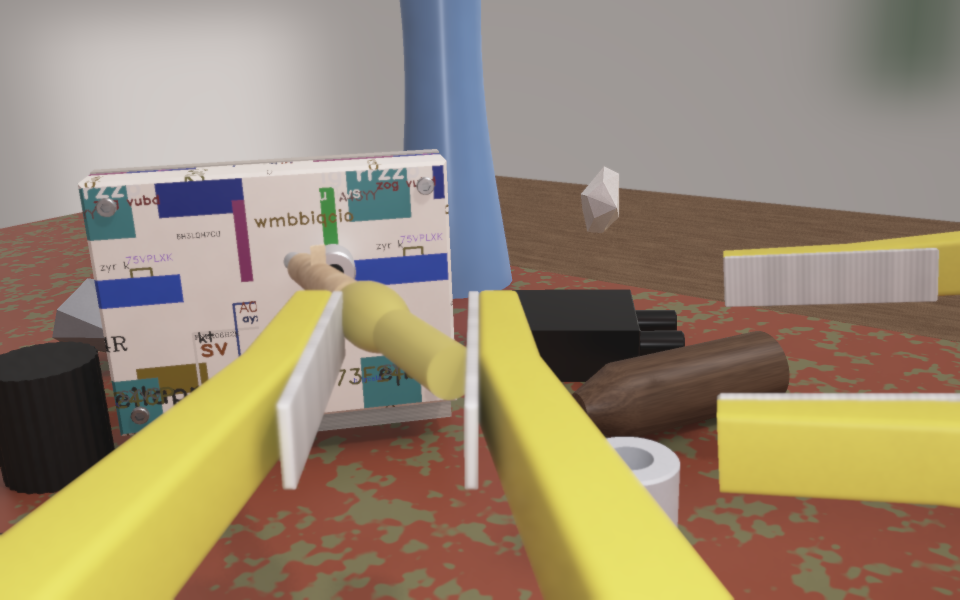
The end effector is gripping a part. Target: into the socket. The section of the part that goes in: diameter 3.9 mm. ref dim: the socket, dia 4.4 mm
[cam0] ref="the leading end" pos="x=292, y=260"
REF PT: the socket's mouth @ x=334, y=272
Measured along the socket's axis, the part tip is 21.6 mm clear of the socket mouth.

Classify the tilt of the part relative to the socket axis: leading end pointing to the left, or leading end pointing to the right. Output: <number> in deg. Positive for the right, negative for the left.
-17.0
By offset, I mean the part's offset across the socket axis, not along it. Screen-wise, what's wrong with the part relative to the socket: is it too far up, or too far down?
It's too far up on the screen.
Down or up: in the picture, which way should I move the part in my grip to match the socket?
down
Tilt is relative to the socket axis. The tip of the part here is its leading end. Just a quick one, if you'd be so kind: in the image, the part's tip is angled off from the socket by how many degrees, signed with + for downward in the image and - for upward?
+1.7°
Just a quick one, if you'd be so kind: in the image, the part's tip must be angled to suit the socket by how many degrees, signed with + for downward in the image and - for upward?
-1.7°
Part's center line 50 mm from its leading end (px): x=384, y=324
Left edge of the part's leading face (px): x=283, y=261
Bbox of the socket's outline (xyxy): [324, 263, 344, 282]
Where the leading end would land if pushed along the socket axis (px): x=293, y=236
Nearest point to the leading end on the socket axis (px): x=337, y=300
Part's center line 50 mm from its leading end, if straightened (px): x=289, y=344
